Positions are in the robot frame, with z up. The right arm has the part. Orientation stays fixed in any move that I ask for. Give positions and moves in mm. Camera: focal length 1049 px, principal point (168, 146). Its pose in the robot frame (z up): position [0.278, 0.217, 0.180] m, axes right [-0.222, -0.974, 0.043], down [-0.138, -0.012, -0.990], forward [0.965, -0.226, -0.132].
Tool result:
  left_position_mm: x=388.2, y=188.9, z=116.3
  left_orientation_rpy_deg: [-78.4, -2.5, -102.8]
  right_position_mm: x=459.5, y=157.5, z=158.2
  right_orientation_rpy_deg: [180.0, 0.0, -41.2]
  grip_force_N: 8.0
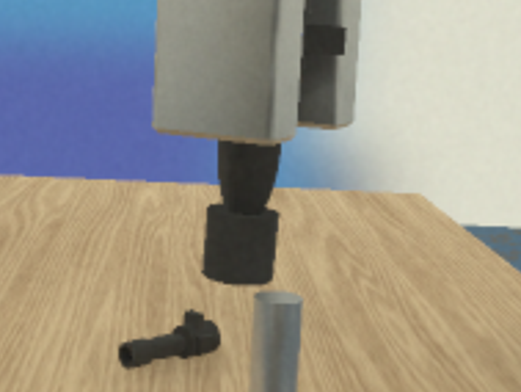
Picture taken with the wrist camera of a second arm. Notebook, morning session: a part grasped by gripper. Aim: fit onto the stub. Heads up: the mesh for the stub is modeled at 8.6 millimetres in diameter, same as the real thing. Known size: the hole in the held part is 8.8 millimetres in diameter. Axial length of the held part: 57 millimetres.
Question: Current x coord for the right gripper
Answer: 459.5 mm

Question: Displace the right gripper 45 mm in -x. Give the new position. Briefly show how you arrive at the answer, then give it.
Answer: Now at x=459.5, y=157.5, z=158.2
Move by x=-45.0, y=0.0, z=0.0
x: 459.5 - 45.0 = 414.5
y: 157.5 + 0.0 = 157.5
z: 158.2 + 0.0 = 158.2
Answer: x=414.5, y=157.5, z=158.2
